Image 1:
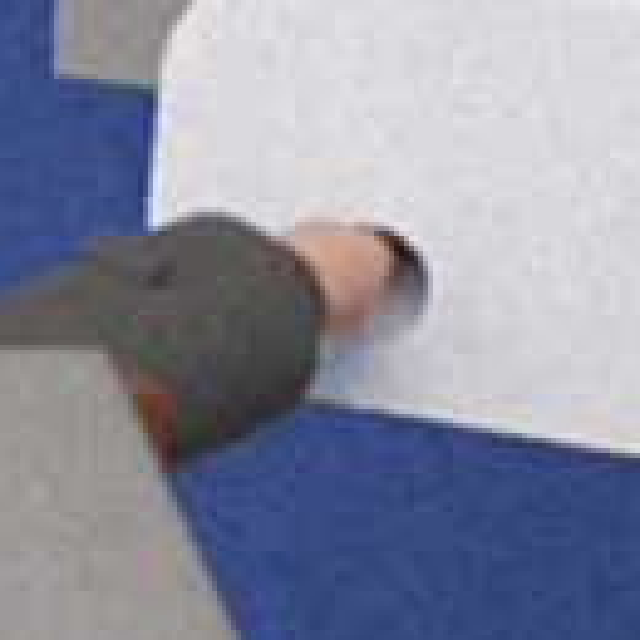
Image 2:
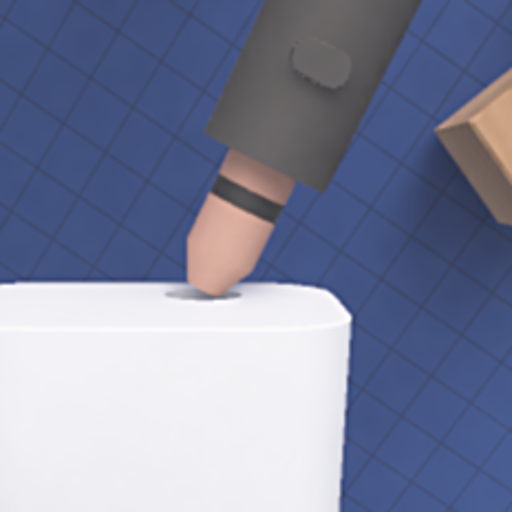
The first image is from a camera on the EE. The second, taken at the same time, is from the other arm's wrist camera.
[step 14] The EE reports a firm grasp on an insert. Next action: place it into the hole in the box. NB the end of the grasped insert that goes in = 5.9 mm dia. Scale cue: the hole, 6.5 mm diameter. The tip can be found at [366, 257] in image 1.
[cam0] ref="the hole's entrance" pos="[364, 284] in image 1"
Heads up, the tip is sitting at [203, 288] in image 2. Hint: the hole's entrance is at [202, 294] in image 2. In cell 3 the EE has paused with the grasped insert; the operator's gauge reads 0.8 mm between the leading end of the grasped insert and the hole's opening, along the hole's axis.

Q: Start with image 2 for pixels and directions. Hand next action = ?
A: Swing the insert's rear end 25° to the left, pivoting on its tip. Shift the insert 2 mm further from the camera. Then slide it straight in.
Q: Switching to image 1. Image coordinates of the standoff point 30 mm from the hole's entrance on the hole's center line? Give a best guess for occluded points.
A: [219, 558]
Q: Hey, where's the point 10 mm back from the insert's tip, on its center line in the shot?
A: [236, 315]
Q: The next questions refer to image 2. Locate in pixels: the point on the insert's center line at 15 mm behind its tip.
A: [288, 112]
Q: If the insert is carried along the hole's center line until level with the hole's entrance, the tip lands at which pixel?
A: [203, 297]
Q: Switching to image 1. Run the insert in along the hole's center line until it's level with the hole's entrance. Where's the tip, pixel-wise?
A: [369, 252]
